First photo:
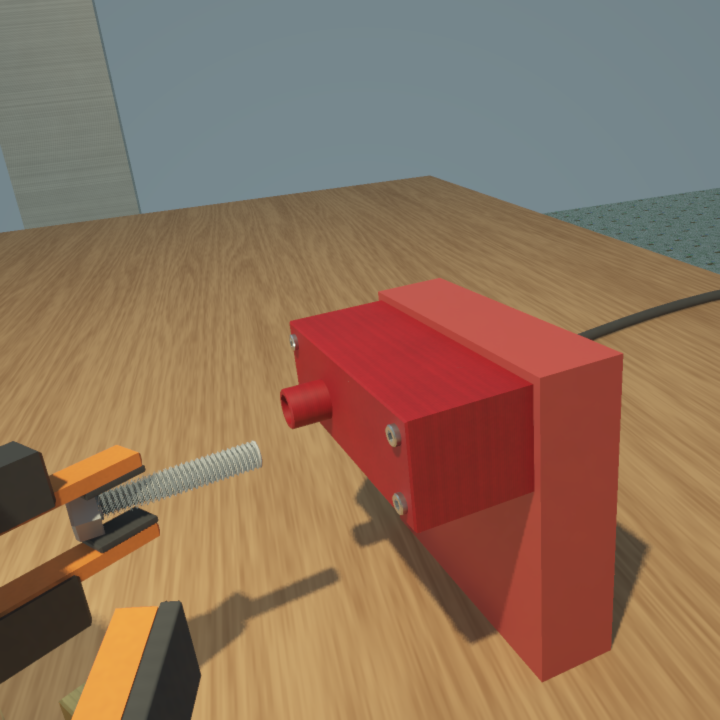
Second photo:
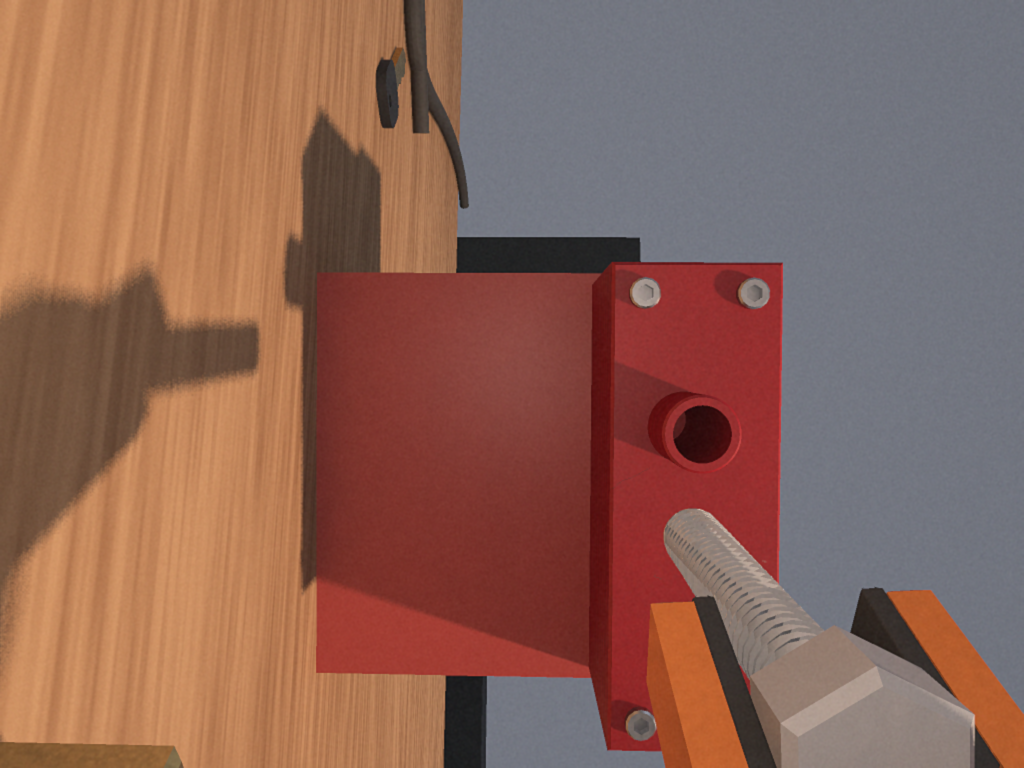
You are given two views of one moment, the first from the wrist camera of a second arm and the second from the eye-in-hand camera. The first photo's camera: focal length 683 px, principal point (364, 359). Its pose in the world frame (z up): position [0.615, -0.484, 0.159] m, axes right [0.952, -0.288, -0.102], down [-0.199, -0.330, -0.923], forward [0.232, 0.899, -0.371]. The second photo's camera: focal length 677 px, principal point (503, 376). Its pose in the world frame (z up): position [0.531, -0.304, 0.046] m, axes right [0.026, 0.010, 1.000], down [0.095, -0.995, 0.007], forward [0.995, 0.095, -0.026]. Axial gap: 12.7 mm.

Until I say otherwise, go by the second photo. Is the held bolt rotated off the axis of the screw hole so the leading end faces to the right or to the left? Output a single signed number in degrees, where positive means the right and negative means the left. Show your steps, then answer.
Leading end at (691, 535)
30 mm back along its center line: (774, 640)
If it were straight, that would be at (773, 617)
The difference has a component of 1.8 px to the right
At about 11.0 px/mm, that's 1.8 / 11.0 = 0.2 mm
Its back end leans asin(0.2 / 30) = 0° that way
Final answer: 0
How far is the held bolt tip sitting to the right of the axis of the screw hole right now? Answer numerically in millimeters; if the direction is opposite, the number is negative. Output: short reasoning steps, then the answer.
Leading end at (691, 535), screw hole at (702, 434)
Gap along the axis ≈ 12.7 mm
Pushed straight in, it lands at (670, 514)
Its miss has a component of 31.2 px to the left
Scale that way ≈ 6.52 px/mm
Offset = 31.2 / 6.52 = 4.8 mm
Final answer: -4.8
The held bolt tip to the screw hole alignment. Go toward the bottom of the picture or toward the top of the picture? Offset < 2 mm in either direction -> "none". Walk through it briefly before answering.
Leading end at (691, 535), screw hole at (702, 434)
Gap along the axis ≈ 12.7 mm
Pushed straight in, it lands at (670, 514)
Its miss has a component of 80.6 px toward the bottom of the picture
Scale that way ≈ 6.46 px/mm
Offset = 80.6 / 6.46 = 12.5 mm
Final answer: Up
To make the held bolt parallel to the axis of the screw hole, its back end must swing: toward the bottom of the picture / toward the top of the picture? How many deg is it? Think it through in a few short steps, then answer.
Leading end at (691, 535)
30 mm back along its center line: (774, 640)
If it were straight, that would be at (773, 617)
The difference has a component of 23.4 px toward the bottom of the picture
At about 10.82 px/mm, that's 23.4 / 10.82 = 2.2 mm
Its back end leans asin(2.2 / 30) = 4° that way, so its leading end points toward the top of the picture
Final answer: 4 deg up
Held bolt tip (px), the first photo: (257, 453)
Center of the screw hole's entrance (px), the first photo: (286, 409)
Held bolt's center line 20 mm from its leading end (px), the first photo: (185, 477)
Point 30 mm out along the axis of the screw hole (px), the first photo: (183, 437)
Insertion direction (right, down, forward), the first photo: [0.91, -0.23, 0.33]
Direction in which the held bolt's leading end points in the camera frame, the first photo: [0.88, -0.25, 0.40]
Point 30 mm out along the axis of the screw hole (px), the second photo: (775, 462)
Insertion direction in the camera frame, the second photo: [0.03, -0.02, 1.00]
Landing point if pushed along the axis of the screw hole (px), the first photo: (301, 441)
